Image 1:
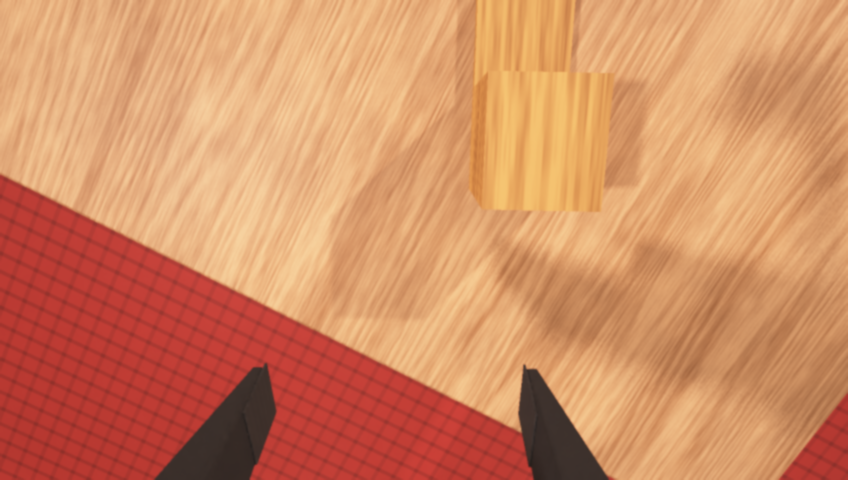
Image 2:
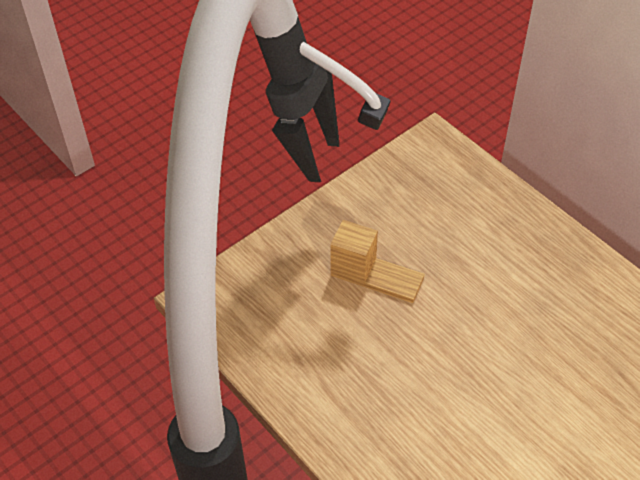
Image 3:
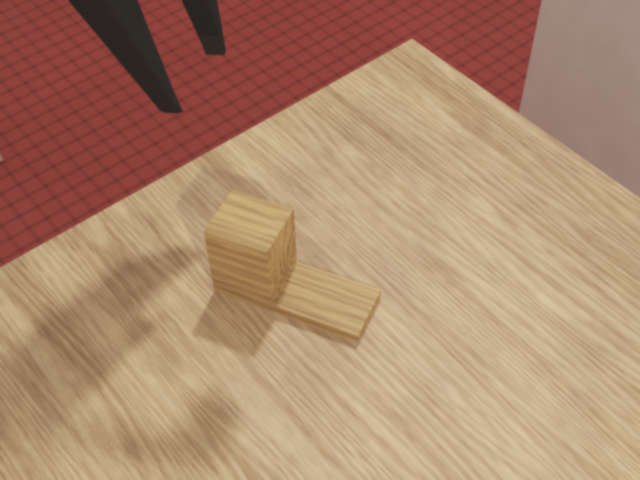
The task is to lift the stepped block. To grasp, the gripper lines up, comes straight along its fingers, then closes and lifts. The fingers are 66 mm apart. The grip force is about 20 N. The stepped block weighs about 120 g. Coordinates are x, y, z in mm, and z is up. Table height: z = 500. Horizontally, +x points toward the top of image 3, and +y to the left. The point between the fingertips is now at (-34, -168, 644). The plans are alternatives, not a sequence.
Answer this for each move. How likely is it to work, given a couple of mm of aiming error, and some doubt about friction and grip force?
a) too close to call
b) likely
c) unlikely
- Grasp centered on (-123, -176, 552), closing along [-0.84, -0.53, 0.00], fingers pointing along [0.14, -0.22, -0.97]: c
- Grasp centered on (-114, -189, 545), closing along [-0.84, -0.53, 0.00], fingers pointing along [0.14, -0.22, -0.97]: c
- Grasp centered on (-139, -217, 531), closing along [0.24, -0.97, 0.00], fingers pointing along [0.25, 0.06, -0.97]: c
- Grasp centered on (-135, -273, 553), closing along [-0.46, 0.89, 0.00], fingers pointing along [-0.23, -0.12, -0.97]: c
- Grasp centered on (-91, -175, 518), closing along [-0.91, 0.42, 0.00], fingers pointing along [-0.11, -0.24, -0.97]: c
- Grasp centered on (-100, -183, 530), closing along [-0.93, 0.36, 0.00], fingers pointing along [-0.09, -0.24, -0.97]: b
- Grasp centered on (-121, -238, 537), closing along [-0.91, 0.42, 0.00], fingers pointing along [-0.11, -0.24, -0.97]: b
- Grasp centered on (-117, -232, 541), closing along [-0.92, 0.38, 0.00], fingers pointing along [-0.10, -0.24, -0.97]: b
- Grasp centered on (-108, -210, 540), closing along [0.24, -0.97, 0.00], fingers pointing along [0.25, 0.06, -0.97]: c
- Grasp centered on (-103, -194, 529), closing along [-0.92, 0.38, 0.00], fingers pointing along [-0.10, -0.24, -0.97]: b
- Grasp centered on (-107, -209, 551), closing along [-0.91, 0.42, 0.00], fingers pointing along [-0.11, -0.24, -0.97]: b
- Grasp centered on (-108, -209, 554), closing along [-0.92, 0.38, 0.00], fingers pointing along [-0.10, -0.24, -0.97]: b
